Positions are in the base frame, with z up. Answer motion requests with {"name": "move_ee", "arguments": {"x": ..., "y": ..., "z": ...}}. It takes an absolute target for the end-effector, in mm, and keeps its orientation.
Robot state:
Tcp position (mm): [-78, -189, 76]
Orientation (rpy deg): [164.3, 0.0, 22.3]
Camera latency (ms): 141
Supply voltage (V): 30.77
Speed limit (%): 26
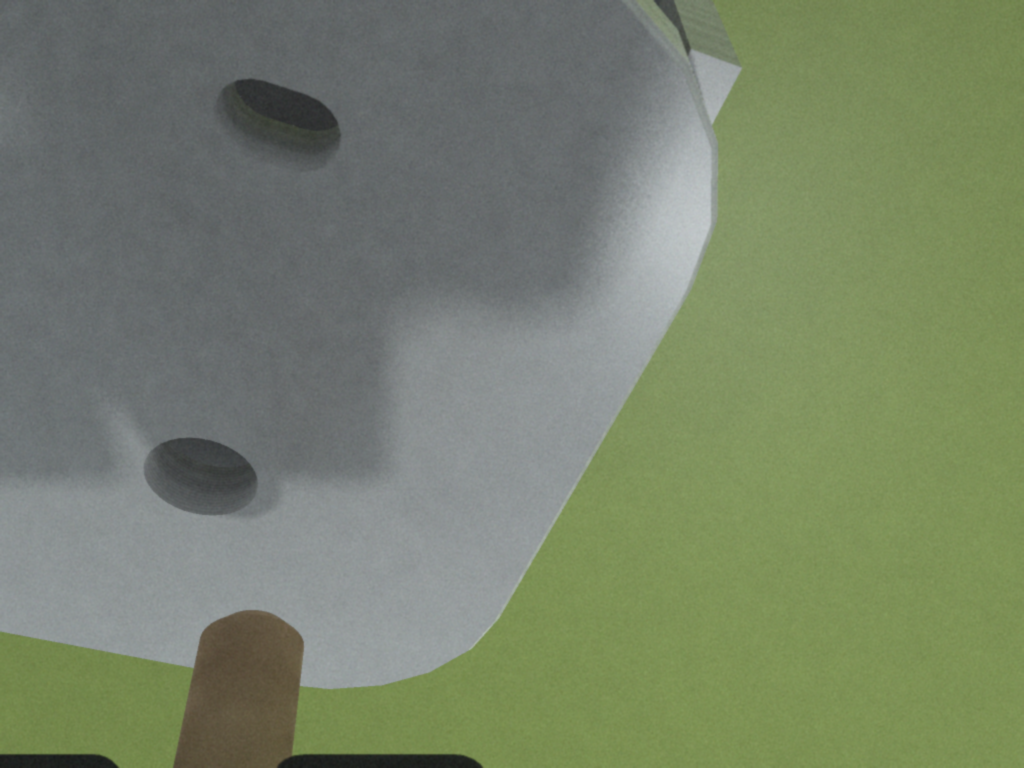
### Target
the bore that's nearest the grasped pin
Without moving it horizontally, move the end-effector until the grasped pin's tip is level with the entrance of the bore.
{"name": "move_ee", "arguments": {"x": -78, "y": -189, "z": 68}}
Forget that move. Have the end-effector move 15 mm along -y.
{"name": "move_ee", "arguments": {"x": -78, "y": -204, "z": 76}}
